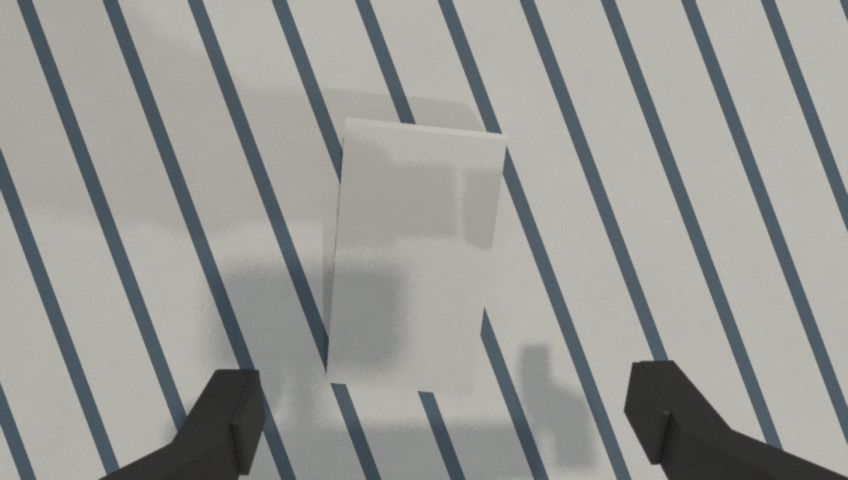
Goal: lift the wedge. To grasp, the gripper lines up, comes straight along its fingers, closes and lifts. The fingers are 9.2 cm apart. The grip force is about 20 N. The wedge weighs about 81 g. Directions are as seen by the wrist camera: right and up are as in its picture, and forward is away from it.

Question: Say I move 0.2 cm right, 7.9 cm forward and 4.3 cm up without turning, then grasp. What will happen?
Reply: It's held firmly, and lifts cleanly.
